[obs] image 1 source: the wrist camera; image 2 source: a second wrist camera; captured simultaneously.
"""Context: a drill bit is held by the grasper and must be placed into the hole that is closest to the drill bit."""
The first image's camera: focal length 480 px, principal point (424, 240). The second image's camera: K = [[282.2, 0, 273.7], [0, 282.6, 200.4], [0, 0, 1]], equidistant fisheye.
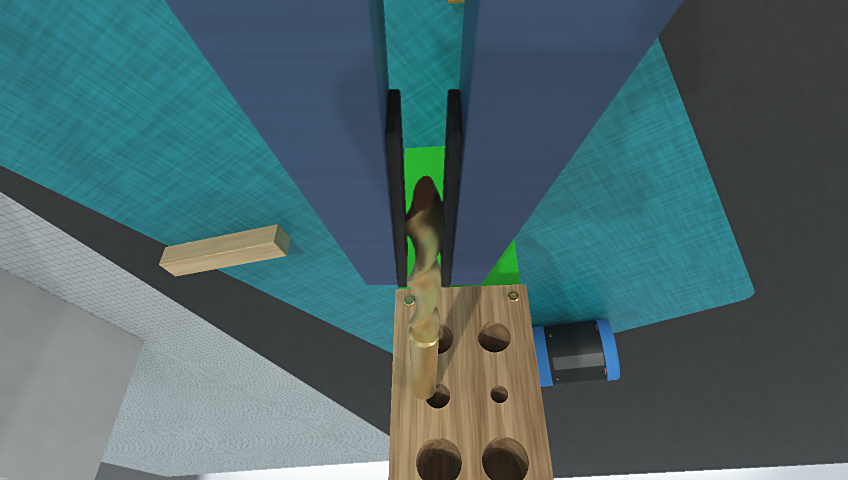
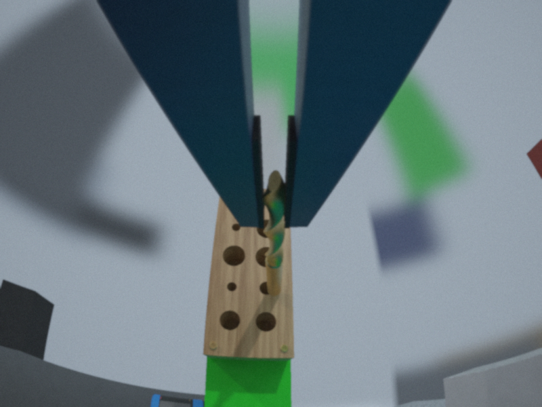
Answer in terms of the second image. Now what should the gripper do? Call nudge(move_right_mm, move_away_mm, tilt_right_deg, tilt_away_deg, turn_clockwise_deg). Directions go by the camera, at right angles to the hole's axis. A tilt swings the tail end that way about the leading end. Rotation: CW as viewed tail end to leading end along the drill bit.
nudge(-4.7, 0.8, 4, 1, 0)
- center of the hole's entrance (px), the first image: (437, 395)
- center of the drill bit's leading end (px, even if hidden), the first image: (423, 388)
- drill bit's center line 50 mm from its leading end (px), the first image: (423, 321)
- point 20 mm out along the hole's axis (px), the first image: (433, 374)
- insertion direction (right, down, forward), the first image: [0.08, 0.58, 0.81]
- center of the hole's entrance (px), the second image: (266, 288)
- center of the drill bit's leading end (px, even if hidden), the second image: (274, 289)
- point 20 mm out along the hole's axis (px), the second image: (268, 276)
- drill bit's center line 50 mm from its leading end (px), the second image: (274, 254)
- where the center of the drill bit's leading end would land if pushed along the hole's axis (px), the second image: (273, 291)
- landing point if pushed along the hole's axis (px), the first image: (424, 390)

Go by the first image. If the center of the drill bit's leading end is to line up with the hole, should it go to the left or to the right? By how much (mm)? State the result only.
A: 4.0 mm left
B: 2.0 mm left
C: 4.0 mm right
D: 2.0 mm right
C

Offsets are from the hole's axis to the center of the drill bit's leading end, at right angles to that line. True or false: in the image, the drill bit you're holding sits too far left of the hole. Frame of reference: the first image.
True
